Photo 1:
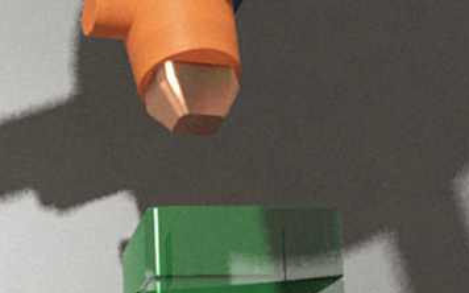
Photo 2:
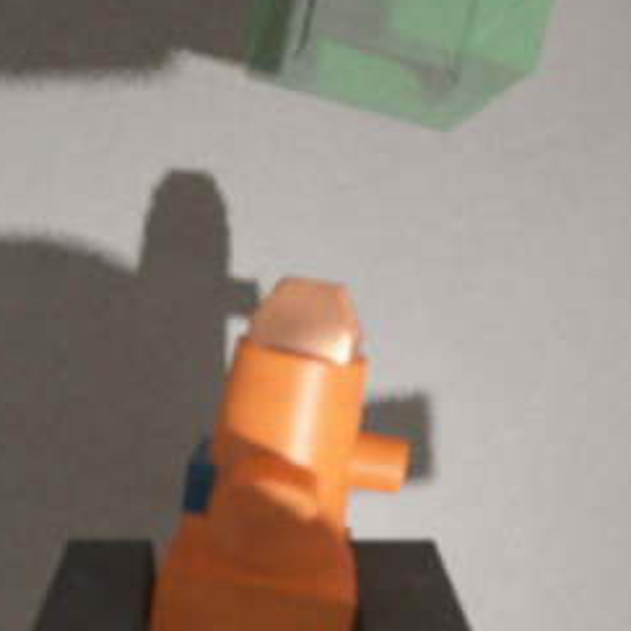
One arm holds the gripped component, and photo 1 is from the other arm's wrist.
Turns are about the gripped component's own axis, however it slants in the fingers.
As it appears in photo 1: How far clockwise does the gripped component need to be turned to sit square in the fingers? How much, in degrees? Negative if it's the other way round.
-6
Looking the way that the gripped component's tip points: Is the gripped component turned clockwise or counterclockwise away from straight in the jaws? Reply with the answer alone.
counterclockwise
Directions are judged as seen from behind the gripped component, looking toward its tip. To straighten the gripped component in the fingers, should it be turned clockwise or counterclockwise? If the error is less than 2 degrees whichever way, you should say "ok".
clockwise
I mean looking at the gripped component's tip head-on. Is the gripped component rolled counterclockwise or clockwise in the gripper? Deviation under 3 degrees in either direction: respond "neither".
clockwise
